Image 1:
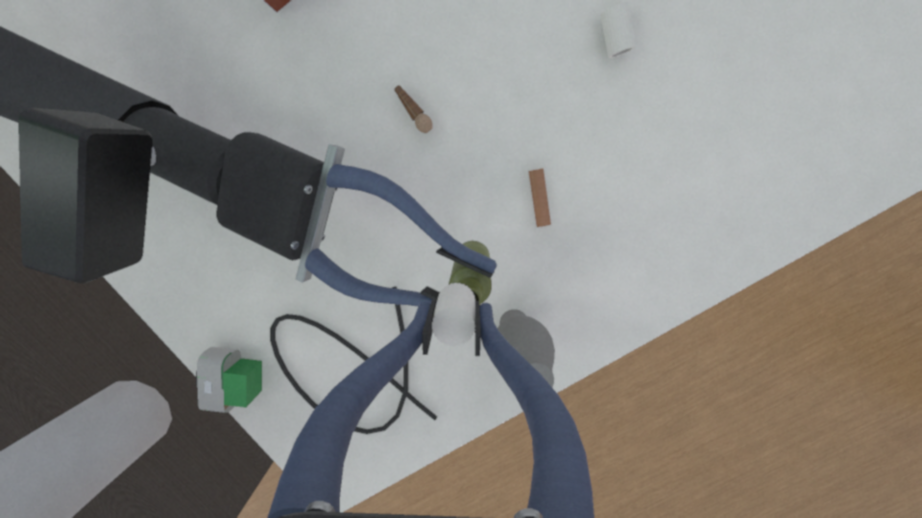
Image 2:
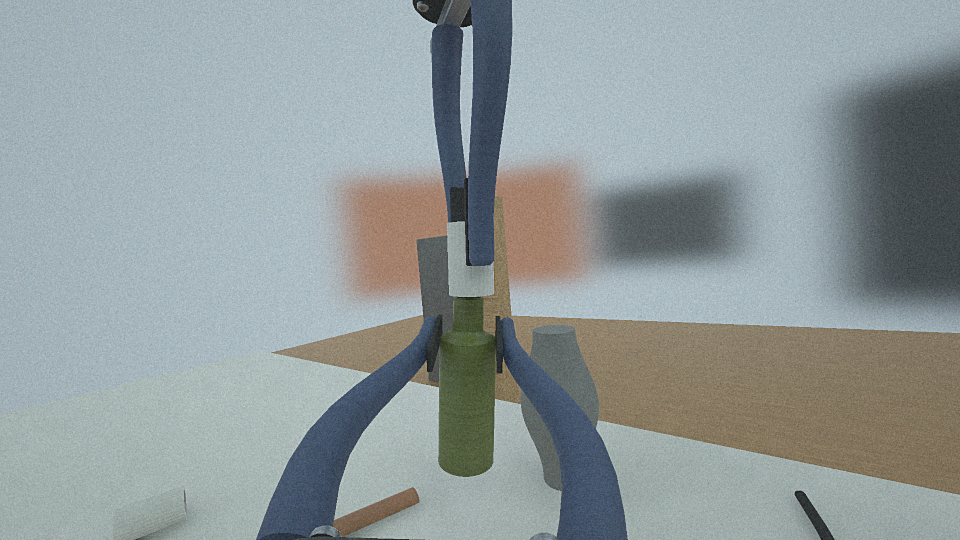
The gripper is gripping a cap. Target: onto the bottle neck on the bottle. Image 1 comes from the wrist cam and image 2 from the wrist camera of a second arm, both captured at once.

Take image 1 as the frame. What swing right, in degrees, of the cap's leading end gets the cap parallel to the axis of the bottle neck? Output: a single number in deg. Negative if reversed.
1.3
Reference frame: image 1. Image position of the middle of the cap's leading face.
[456, 300]
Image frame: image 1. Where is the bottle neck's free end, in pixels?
[468, 300]
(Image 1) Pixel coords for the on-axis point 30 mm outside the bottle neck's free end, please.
[466, 329]
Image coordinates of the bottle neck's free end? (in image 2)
[468, 296]
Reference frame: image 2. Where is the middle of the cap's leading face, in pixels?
[471, 294]
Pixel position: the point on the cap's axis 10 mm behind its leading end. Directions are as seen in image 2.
[471, 269]
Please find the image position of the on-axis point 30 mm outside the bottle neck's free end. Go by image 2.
[469, 226]
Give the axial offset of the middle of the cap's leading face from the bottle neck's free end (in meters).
0.0021 m
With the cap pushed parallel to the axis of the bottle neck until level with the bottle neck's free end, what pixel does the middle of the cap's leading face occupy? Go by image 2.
[471, 299]
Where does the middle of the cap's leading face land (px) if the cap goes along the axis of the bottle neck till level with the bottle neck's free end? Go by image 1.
[456, 298]
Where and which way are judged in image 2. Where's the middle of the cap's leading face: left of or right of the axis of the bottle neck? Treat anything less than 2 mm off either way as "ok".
ok
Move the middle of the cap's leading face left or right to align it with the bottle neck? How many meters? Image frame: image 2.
Left, 0.0012 m
